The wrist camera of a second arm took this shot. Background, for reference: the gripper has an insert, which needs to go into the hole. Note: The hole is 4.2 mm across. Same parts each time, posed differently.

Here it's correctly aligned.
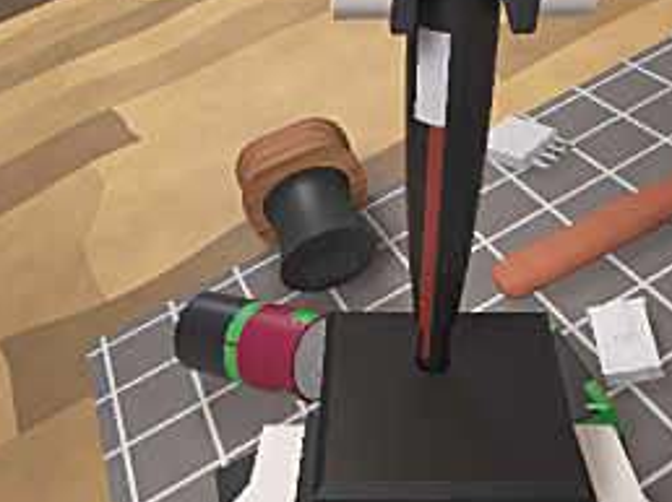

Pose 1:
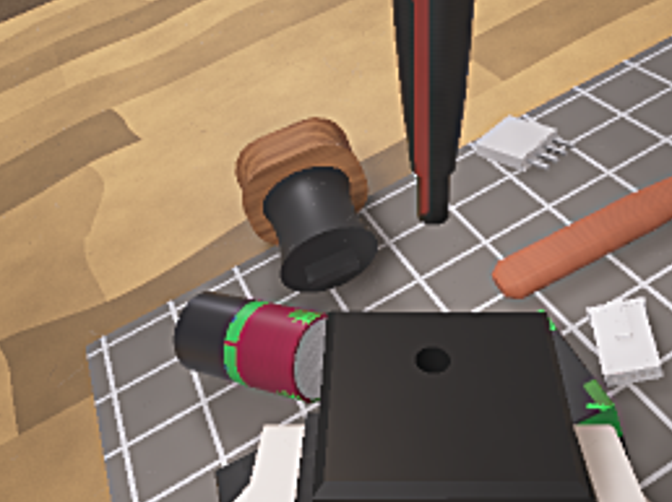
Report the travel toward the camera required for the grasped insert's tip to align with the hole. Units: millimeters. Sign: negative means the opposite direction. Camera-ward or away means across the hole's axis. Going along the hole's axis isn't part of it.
2.8
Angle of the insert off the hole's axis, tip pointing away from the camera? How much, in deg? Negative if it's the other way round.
-1
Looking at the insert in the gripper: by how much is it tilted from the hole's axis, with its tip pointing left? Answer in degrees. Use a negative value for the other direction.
-3

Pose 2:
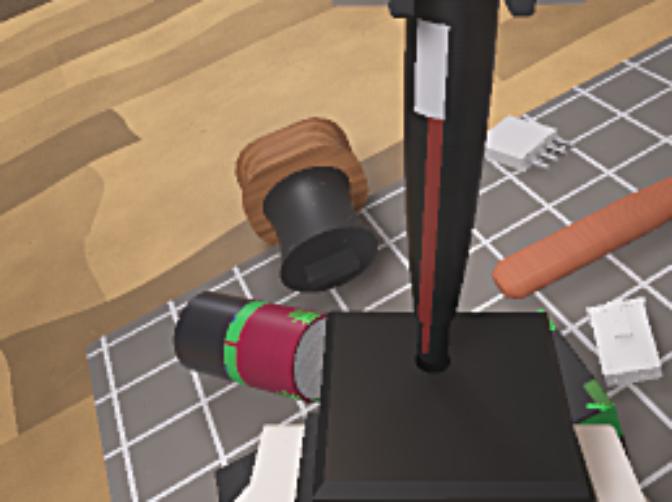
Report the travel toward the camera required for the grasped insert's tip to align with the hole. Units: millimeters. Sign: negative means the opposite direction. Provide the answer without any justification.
0.1
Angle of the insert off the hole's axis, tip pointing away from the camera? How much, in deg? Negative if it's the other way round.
0
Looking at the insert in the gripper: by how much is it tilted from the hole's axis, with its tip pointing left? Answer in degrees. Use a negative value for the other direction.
0

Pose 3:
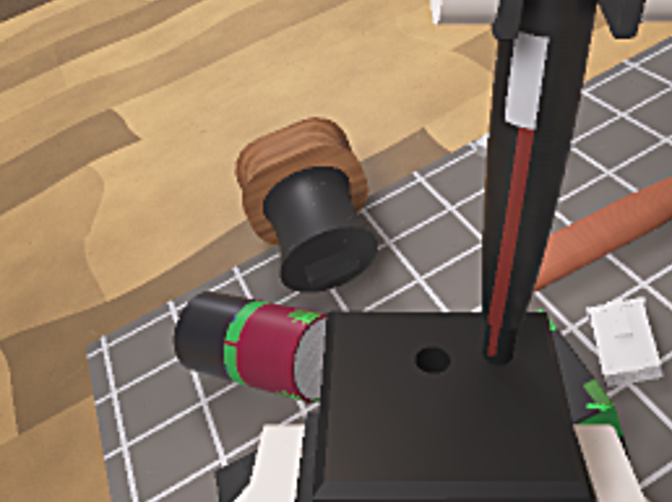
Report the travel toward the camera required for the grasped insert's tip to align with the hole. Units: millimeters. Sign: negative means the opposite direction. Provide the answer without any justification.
1.8
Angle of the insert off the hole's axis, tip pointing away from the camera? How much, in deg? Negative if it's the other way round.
1
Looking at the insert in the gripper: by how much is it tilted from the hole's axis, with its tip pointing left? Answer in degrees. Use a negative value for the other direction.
2

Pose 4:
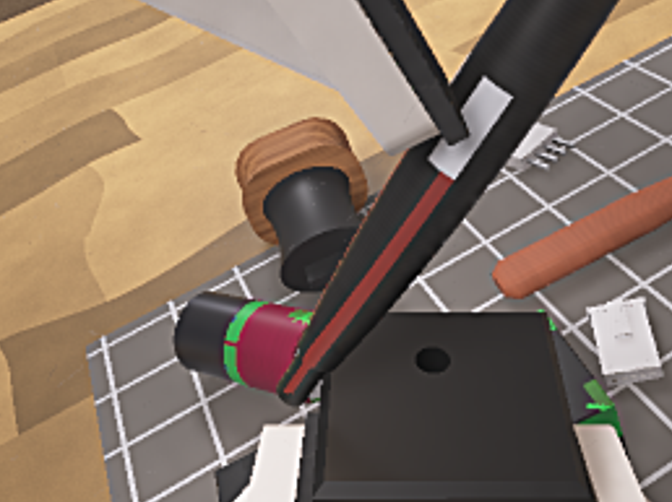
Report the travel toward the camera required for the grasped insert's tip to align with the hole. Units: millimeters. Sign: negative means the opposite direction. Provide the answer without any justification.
-6.0
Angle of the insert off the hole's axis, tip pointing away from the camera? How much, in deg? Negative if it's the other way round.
-3
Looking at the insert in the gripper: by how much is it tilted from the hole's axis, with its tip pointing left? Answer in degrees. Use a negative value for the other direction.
29

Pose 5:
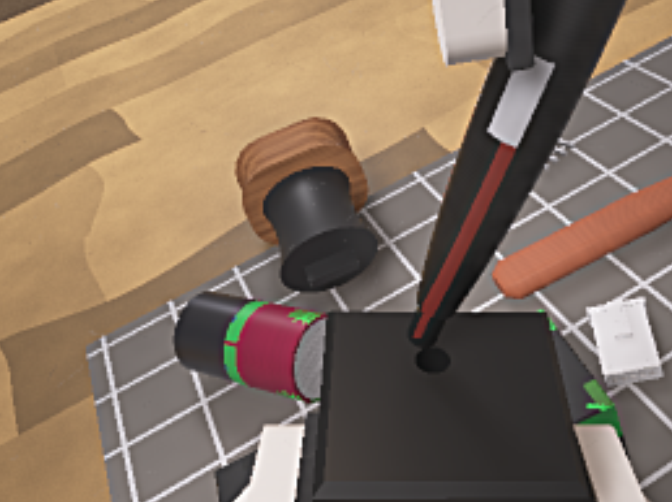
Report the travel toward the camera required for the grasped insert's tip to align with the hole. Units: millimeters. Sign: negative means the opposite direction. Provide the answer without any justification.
1.5
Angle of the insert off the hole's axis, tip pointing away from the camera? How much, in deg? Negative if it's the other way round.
8
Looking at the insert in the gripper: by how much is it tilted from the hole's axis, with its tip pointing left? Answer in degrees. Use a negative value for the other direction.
14

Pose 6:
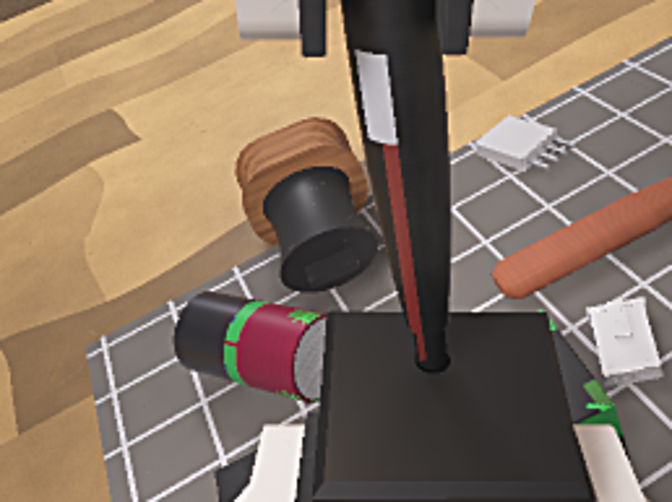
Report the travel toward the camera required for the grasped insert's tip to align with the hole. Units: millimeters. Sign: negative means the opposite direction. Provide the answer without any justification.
0.0
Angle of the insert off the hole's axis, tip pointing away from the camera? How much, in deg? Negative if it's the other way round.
4
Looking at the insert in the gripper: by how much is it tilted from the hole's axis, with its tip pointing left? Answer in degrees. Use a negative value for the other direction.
-7

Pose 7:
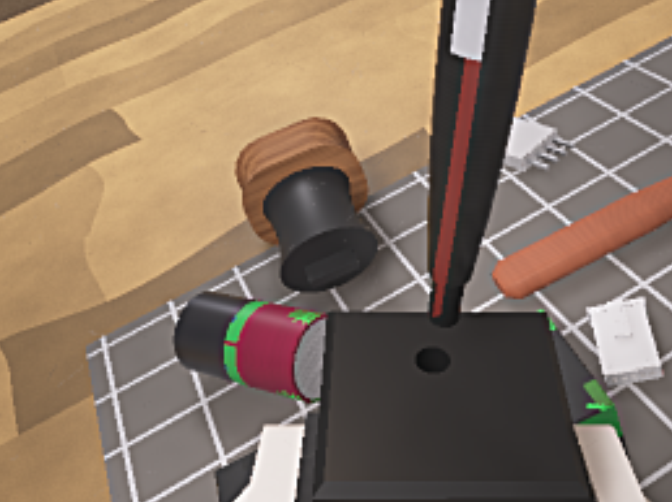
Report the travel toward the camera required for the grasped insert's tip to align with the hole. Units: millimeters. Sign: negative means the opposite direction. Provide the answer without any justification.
-0.6
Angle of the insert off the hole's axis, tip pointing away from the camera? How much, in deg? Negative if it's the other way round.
-1
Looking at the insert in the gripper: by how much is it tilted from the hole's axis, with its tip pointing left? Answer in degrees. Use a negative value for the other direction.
3
